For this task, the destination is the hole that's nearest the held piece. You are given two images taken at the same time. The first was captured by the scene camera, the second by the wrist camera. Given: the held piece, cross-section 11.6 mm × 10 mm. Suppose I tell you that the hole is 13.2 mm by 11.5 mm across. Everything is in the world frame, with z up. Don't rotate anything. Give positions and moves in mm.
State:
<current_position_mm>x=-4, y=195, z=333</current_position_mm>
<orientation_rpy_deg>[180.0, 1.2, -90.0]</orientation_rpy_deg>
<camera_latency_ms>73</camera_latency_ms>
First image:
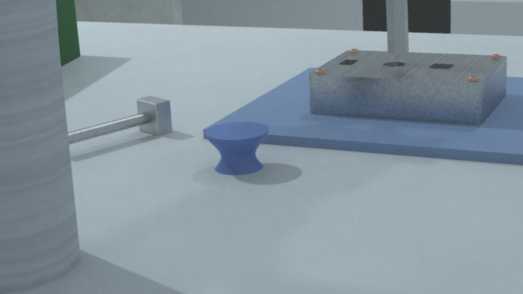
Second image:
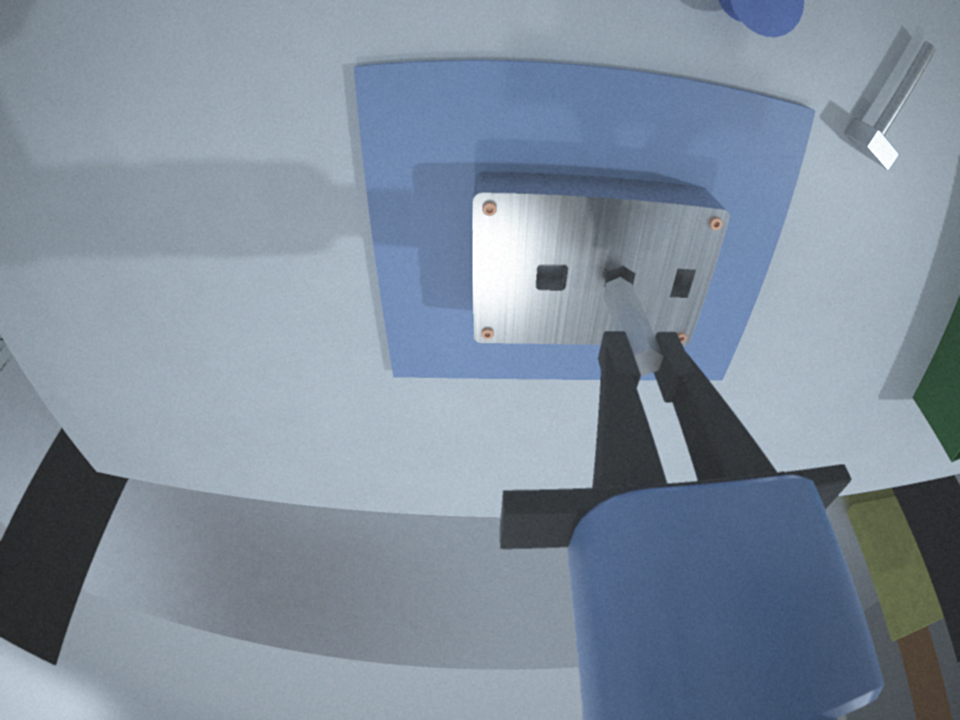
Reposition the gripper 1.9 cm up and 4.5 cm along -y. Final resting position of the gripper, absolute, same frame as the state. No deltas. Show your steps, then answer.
Now at x=-4, y=195, z=333
Move by x=0, y=-45, z=19
x: -4 + 0 = -4
y: 195 - 45 = 150
z: 333 + 19 = 352
Answer: x=-4, y=150, z=352

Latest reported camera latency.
73 ms

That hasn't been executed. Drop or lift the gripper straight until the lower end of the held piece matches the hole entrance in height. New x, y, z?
x=-4, y=195, z=326
